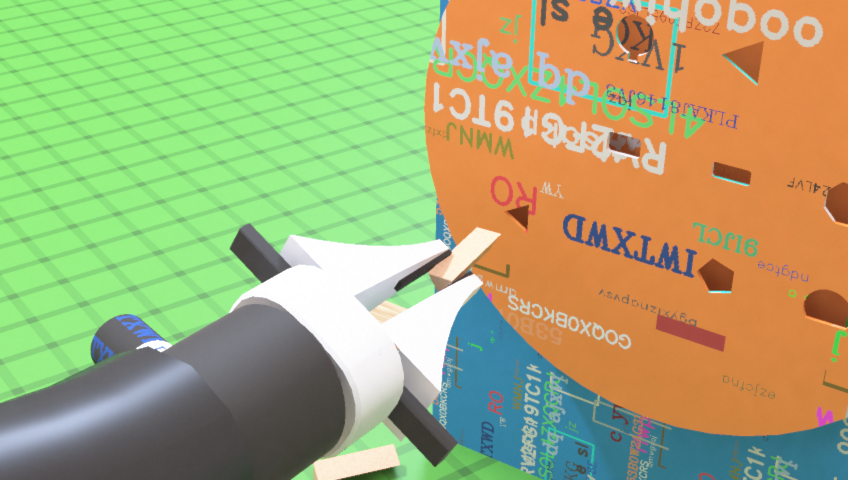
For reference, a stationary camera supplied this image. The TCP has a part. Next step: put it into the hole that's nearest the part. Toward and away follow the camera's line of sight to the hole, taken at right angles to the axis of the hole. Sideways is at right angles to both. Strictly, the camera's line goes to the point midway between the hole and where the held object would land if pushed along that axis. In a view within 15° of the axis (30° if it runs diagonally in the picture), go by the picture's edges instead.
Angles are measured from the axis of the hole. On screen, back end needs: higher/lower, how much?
Higher, 4°

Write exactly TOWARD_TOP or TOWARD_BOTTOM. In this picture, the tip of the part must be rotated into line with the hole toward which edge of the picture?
TOWARD_BOTTOM

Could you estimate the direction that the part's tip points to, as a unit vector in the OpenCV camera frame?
[0.51, -0.45, 0.74]

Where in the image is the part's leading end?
(489,237)

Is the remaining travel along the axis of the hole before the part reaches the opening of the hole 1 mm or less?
No

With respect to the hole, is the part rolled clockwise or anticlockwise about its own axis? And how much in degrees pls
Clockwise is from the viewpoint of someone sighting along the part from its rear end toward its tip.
29° clockwise

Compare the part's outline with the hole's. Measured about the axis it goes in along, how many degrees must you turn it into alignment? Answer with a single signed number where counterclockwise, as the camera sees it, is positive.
+29 degrees

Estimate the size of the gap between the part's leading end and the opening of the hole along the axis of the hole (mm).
22.1

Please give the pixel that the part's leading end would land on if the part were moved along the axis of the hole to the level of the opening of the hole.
(516,215)

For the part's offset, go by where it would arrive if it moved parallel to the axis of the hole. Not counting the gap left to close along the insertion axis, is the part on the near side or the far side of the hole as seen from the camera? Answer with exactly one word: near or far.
far

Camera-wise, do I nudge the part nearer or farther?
nearer

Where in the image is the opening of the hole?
(519,216)
